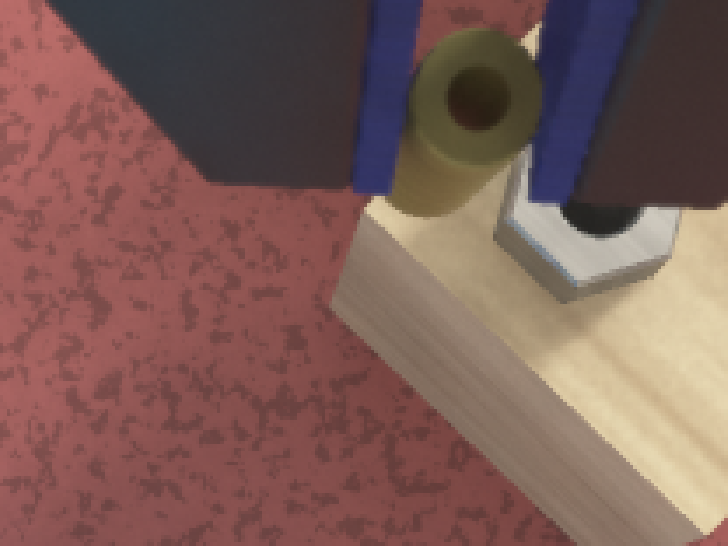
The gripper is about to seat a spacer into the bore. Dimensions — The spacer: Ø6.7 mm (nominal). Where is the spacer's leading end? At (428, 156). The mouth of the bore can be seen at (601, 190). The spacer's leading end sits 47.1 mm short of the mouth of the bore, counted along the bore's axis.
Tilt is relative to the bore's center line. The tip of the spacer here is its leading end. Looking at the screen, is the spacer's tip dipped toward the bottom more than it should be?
No
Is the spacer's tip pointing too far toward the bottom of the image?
No
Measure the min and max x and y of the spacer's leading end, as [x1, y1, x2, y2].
[368, 95, 487, 217]
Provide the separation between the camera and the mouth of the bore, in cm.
17.4 cm
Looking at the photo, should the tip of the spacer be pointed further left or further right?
It should be pointed further right.
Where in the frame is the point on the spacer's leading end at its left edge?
(368, 156)
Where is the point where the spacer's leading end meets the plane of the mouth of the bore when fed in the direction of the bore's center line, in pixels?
(357, 322)
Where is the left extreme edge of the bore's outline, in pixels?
(556, 190)
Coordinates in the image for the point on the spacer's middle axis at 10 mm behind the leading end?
(460, 119)
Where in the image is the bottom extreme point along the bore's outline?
(601, 234)
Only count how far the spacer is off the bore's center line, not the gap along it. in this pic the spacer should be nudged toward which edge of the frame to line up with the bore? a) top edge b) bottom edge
a
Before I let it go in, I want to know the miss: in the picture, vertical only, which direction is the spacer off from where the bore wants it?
Down
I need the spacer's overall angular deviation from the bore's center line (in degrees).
5°
